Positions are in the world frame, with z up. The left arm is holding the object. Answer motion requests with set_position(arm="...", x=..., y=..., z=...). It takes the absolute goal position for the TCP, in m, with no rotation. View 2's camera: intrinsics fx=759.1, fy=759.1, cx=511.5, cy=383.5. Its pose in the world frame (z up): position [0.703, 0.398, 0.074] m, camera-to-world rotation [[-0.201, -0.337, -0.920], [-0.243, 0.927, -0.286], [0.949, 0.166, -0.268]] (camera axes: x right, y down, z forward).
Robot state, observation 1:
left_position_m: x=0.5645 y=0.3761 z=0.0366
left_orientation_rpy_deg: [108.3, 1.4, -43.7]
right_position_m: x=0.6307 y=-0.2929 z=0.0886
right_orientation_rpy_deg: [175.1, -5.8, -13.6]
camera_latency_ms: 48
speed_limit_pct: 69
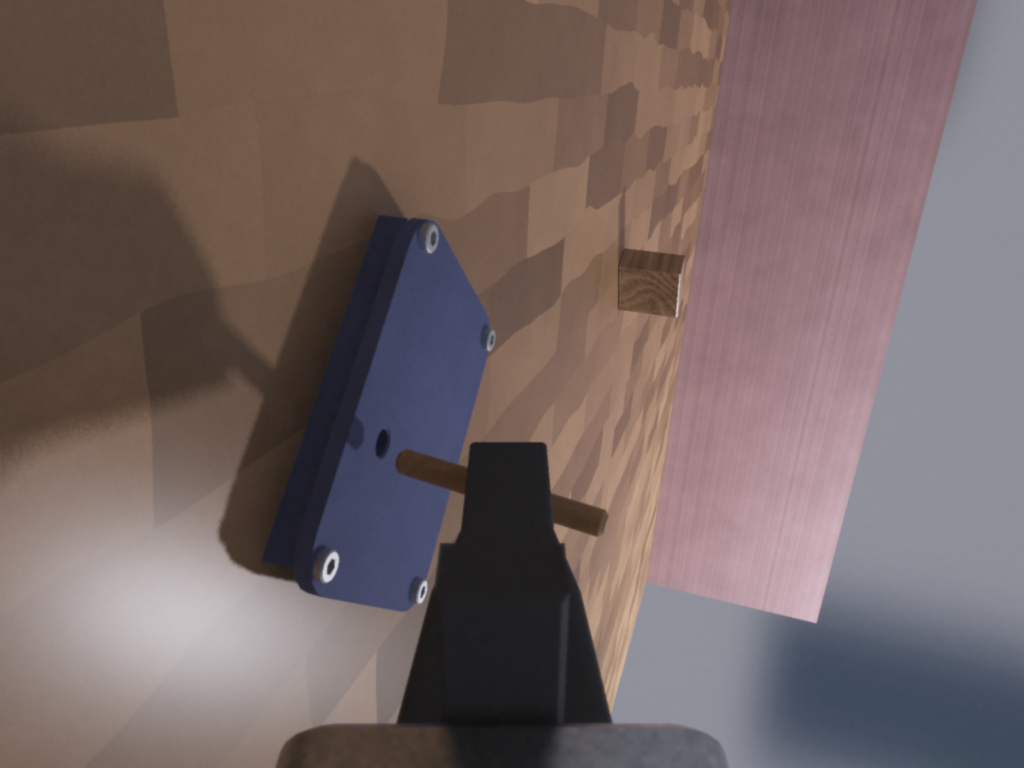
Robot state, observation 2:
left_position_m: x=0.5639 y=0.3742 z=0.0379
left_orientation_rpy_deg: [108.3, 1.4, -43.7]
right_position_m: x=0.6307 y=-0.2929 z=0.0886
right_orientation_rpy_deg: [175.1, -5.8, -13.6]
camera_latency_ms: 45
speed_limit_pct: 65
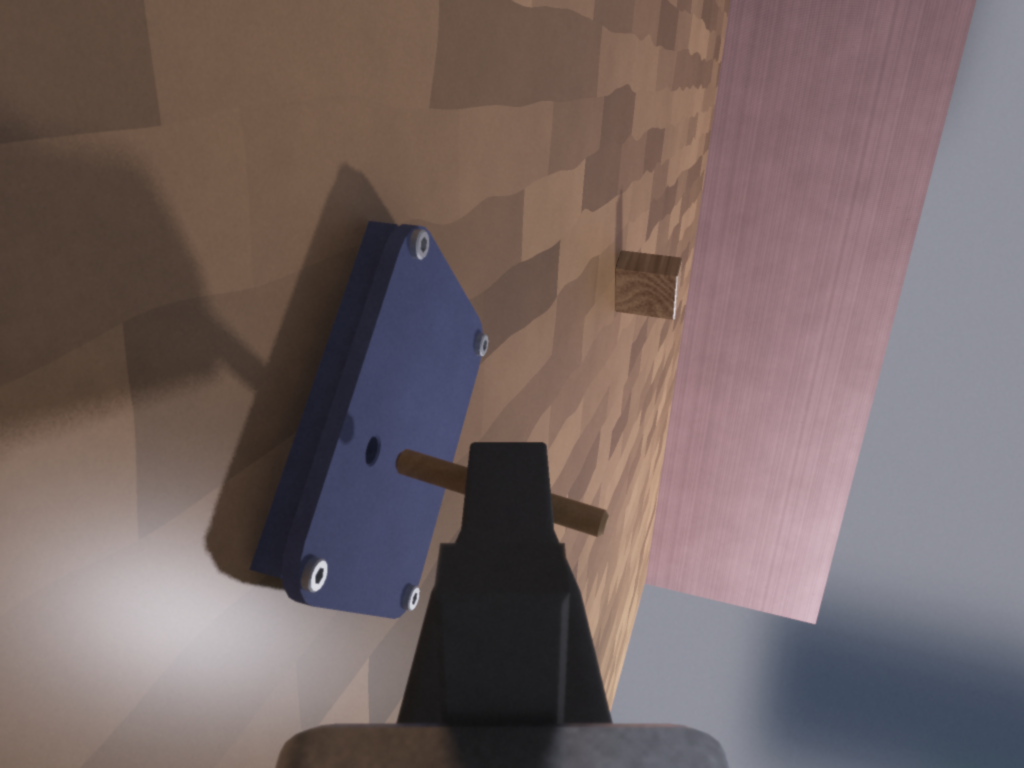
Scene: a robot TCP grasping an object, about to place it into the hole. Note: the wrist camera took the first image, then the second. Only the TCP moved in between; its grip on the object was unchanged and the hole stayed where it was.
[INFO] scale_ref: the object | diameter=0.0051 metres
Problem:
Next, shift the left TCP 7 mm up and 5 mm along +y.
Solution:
set_position(arm="left", x=0.5639, y=0.3792, z=0.0449)
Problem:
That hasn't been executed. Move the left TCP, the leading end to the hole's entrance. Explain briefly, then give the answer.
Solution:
Now at x=0.5639 y=0.3742 z=0.0379
Move by x=-0.0021 y=-0.0011 z=-0.0068
x: 0.5639 - 0.0021 = 0.5618
y: 0.3742 - 0.0011 = 0.3731
z: 0.0379 - 0.0068 = 0.0311
Answer: set_position(arm="left", x=0.5618, y=0.3731, z=0.0311)
